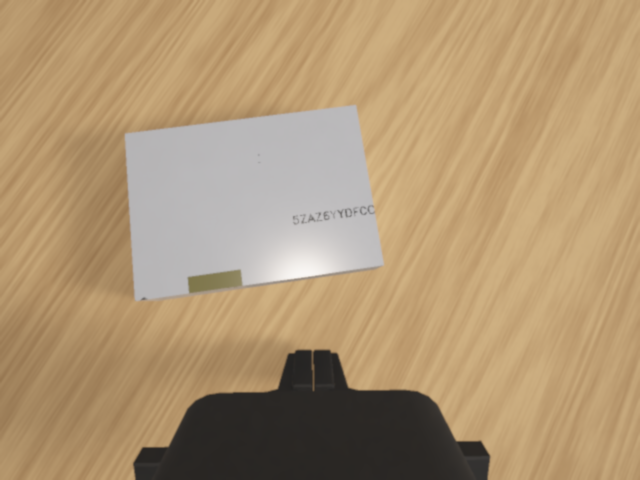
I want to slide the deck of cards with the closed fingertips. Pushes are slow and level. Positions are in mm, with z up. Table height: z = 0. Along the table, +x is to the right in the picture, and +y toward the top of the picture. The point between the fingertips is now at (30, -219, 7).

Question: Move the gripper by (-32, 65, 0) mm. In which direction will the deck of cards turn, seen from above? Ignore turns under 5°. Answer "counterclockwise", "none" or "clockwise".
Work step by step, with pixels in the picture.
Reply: The push goes from (312, 366) to (235, 197).
In the picture, it goes mostly up.
The center of mass is at (255, 204).
The push's line passes left of the center of mass.
Pushing up, left of the center of mass, turns it clockwise.
Answer: clockwise
